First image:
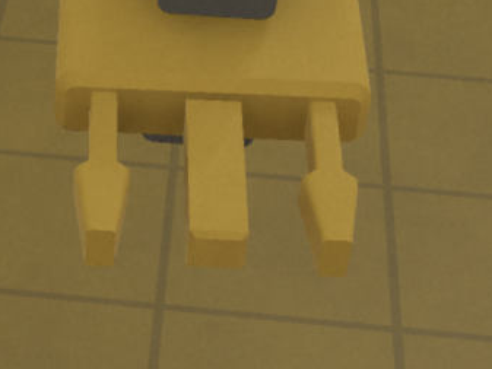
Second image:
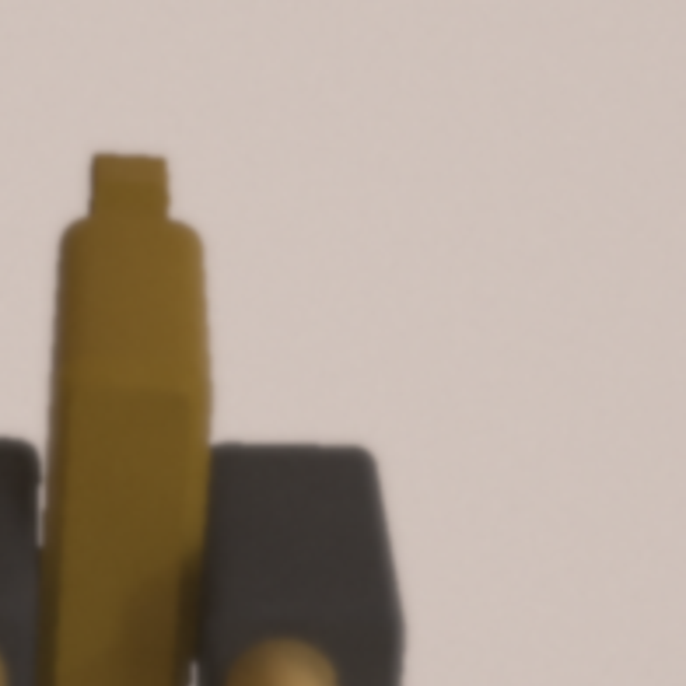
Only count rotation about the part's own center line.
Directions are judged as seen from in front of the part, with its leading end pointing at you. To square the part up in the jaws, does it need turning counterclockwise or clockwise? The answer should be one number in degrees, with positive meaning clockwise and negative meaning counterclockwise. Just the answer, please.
2
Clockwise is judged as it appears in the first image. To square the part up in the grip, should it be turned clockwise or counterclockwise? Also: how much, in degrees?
2 degrees clockwise
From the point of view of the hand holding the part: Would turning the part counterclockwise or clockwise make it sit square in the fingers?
Counterclockwise
